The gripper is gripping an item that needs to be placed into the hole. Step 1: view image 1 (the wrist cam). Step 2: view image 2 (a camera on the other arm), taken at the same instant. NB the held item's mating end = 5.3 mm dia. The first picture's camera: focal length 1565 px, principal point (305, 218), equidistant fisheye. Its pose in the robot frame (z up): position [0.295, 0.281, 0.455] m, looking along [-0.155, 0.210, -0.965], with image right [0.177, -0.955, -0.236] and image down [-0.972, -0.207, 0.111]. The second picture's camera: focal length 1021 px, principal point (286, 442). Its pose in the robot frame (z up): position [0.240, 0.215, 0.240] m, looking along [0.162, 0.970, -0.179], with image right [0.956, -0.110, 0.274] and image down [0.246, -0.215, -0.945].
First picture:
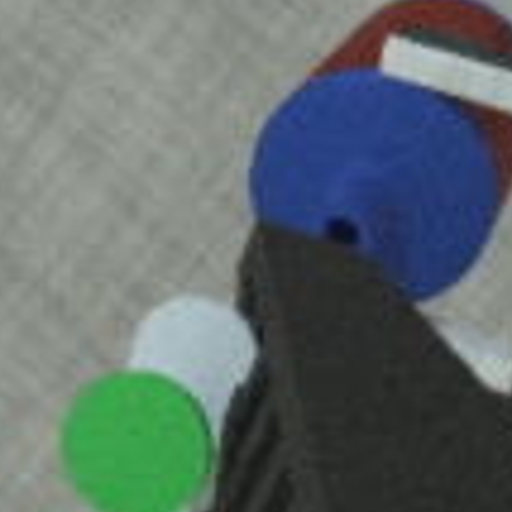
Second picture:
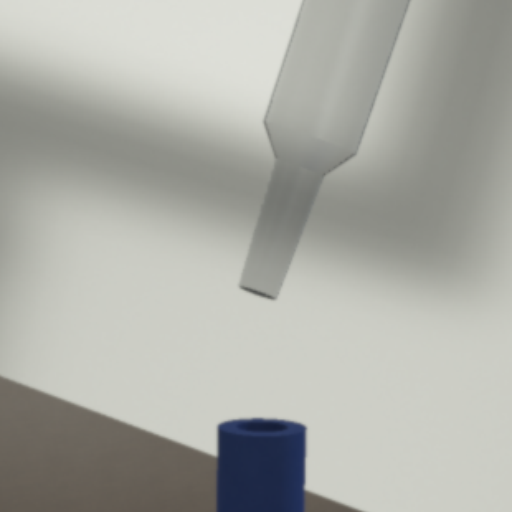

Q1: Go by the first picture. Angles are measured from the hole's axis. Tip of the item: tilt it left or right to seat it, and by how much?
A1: Right by 6°

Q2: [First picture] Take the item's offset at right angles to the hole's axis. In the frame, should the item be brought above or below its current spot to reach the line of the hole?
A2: Above

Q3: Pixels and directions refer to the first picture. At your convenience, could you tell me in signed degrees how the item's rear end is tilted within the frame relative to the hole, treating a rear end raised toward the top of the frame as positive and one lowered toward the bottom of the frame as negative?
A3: +17°

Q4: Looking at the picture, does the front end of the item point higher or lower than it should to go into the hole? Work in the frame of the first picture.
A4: lower
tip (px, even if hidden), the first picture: (338, 285)
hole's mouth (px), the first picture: (340, 235)
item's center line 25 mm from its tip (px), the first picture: (310, 307)
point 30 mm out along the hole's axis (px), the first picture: (284, 314)
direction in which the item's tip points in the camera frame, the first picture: [0.17, -0.07, 0.98]
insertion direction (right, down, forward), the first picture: [0.27, -0.35, 0.90]
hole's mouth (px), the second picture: (262, 426)
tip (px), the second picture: (257, 293)
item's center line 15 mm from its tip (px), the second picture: (304, 152)
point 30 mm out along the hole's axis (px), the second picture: (267, 147)
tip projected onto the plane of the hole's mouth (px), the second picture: (254, 433)
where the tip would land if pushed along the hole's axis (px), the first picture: (363, 247)
